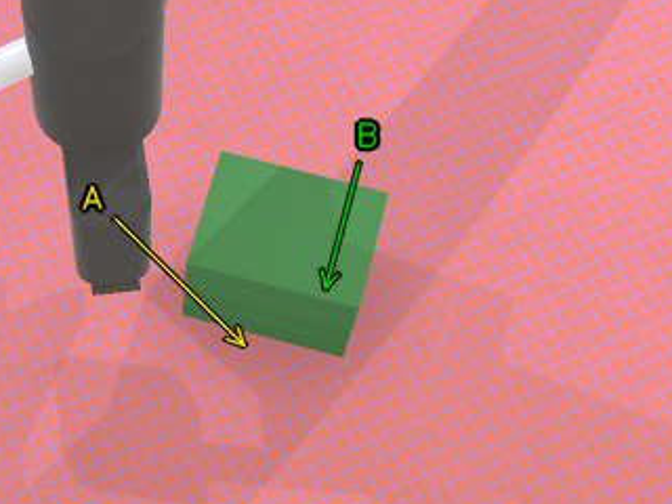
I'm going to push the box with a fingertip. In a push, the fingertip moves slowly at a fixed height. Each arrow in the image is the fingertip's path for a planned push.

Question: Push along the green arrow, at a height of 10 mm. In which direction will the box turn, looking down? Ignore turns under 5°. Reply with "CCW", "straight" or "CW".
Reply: CW
